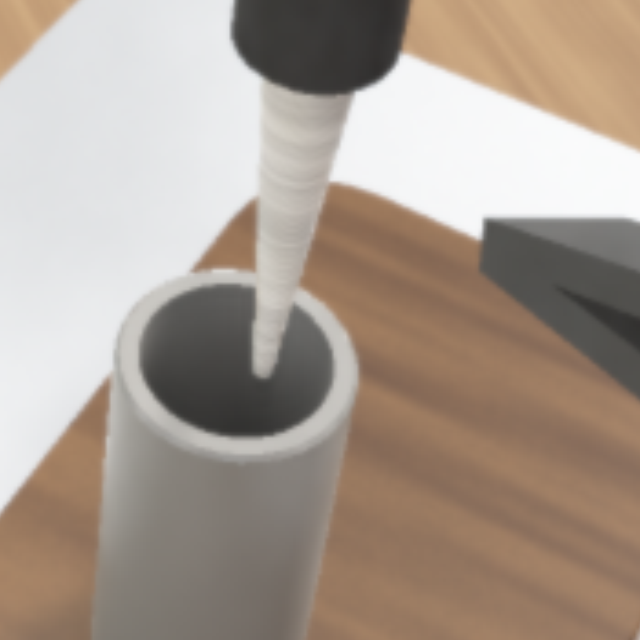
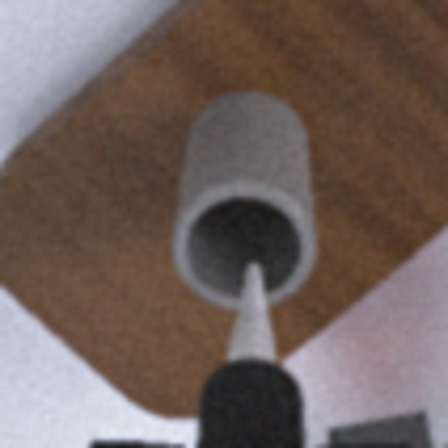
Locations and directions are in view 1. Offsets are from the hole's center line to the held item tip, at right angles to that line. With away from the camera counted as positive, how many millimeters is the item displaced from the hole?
-1.5 mm
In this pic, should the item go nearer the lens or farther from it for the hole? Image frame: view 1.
Farther
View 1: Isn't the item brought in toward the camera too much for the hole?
Yes
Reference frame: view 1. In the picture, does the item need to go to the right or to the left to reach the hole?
It needs to go to the left.
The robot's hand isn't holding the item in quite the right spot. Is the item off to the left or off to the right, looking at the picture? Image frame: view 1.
It's off to the right.
